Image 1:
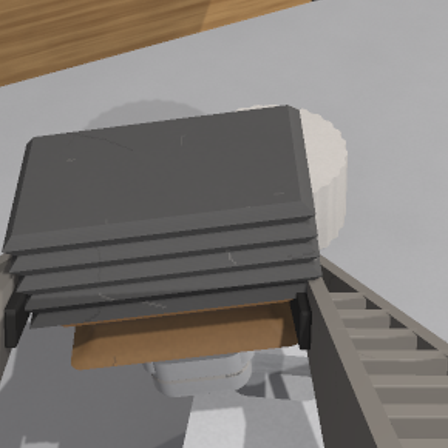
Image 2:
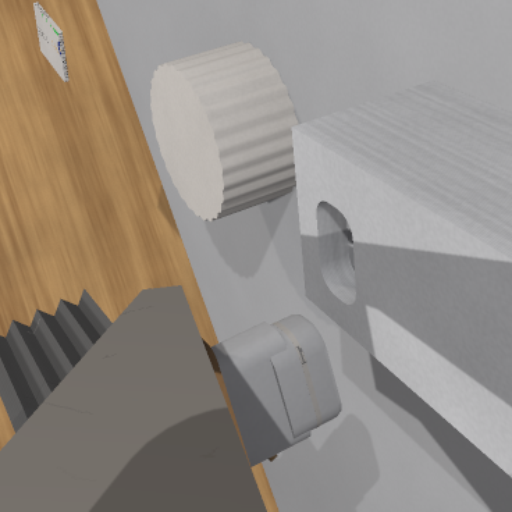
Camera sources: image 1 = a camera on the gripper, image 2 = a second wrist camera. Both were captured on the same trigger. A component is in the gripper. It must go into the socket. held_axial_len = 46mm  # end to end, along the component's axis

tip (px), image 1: (203, 373)
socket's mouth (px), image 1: (277, 376)
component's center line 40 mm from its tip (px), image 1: (164, 199)
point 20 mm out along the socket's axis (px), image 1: (275, 302)
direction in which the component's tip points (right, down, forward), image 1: [0.13, 0.80, 0.59]
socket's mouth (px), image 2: (335, 253)
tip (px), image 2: (318, 363)
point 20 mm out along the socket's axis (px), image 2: (227, 295)
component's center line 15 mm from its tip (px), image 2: (234, 405)
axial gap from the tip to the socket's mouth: 9.9 mm
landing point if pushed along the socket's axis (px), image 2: (371, 340)
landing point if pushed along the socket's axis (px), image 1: (206, 408)
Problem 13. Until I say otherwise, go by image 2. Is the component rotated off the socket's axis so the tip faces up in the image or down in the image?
up
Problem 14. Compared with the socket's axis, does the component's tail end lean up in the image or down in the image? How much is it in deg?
down, 3°
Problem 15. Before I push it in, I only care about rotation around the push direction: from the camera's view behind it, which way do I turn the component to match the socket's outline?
Clockwise
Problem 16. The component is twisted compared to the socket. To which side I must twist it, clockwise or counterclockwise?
Clockwise
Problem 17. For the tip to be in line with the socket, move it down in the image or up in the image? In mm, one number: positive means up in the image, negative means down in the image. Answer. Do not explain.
14.8
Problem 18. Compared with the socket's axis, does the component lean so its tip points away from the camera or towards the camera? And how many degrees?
towards, 4°
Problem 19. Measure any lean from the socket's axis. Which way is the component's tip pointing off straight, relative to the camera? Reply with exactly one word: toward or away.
toward
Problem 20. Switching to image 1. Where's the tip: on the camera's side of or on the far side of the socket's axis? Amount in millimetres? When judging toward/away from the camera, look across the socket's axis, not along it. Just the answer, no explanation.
camera's side, 6.3 mm
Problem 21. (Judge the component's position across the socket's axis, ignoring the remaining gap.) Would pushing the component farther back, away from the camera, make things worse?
No
